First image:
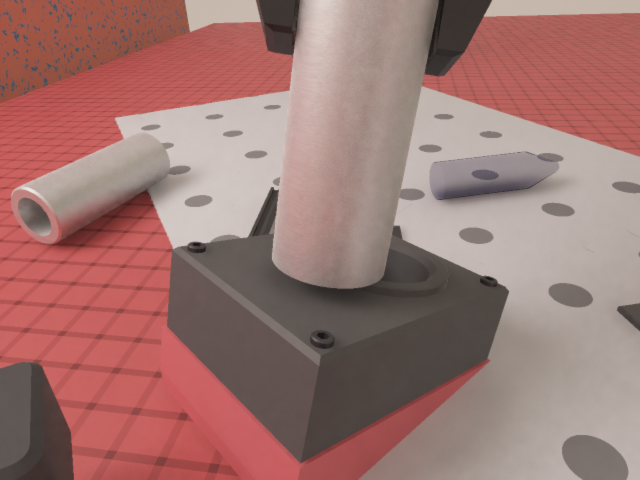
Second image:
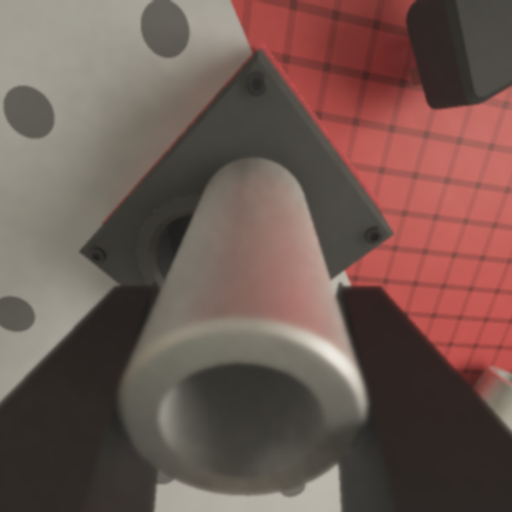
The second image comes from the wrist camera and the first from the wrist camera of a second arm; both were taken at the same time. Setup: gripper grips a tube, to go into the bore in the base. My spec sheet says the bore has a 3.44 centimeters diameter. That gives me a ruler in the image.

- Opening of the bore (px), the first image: (380, 257)
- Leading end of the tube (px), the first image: (328, 261)
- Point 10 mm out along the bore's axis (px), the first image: (386, 230)
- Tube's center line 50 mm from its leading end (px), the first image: (355, 87)
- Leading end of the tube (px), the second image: (253, 214)
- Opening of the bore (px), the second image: (202, 263)
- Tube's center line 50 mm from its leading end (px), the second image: (249, 287)
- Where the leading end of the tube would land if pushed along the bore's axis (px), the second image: (254, 210)
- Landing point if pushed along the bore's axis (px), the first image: (326, 272)

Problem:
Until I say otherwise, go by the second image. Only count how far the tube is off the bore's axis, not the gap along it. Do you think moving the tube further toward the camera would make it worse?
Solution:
Yes

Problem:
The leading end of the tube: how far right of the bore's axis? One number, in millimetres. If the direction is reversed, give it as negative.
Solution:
+12.7

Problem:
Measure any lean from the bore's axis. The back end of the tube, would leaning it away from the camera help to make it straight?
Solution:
Yes

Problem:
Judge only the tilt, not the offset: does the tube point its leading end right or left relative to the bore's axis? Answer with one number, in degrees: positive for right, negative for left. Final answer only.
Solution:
-1

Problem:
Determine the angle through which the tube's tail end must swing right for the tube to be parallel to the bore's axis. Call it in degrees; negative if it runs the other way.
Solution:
-1

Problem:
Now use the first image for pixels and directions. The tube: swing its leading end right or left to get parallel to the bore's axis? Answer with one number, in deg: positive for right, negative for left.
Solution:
-1

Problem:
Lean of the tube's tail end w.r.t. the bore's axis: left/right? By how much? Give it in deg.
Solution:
Left, 1°
